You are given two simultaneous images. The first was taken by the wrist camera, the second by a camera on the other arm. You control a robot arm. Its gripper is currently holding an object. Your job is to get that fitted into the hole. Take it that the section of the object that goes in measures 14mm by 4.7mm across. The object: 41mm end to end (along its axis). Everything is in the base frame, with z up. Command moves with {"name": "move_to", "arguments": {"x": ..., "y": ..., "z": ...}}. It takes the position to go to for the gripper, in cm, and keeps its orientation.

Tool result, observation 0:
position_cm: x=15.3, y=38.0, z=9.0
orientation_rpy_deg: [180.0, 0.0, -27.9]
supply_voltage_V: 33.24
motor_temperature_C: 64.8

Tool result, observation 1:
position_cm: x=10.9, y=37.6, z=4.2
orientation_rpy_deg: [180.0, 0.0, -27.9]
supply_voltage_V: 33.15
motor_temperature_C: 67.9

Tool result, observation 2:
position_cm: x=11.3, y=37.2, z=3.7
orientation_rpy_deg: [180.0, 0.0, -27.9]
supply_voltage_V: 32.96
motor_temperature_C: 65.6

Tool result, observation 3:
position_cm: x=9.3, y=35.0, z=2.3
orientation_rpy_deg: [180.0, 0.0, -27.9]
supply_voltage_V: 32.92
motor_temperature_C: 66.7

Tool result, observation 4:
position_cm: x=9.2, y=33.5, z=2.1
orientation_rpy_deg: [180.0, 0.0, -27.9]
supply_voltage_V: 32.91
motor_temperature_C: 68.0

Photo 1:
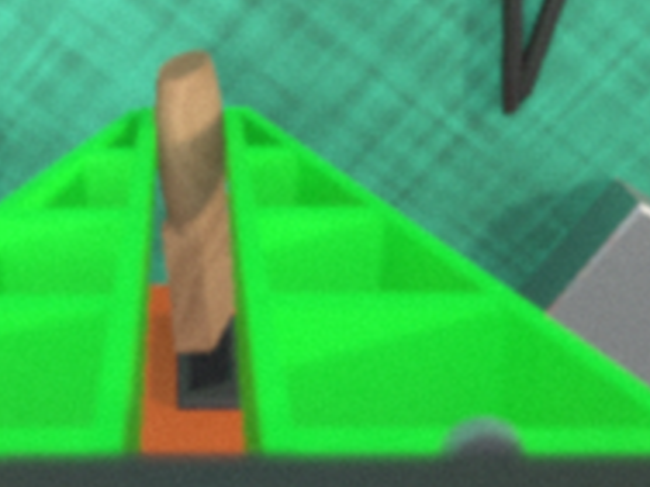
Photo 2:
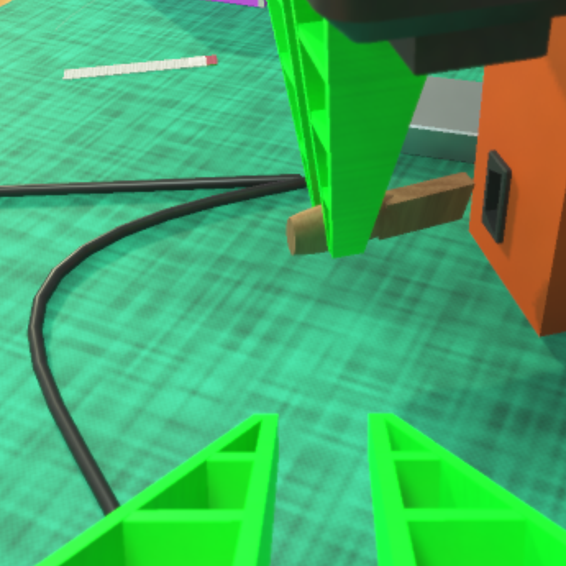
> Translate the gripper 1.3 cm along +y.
{"name": "move_to", "arguments": {"x": 9.2, "y": 34.8, "z": 2.1}}
